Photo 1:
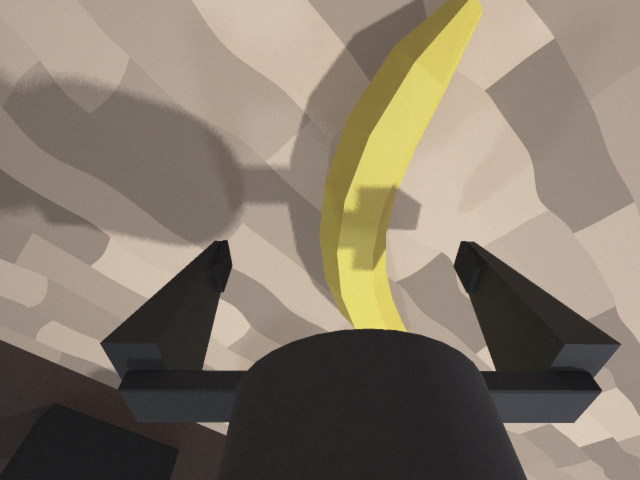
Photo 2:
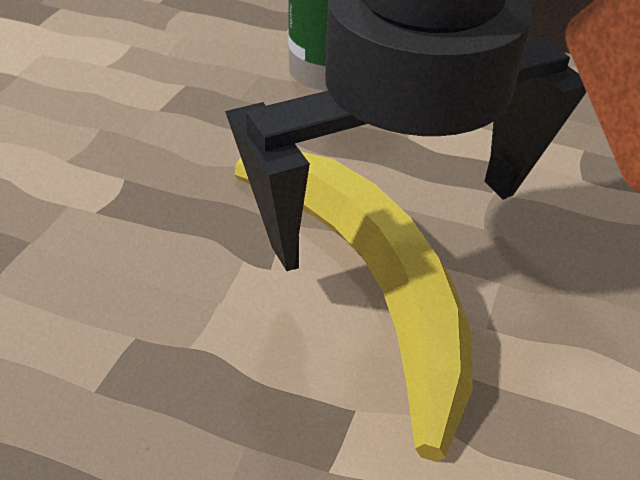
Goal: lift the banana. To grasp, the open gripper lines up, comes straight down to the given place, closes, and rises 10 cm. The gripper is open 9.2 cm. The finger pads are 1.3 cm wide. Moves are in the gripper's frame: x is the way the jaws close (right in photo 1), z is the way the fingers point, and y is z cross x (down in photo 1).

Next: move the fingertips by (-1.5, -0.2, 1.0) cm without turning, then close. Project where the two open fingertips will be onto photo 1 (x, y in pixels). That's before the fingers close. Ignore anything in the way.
(199, 233) and (414, 234)

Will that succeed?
Yes.
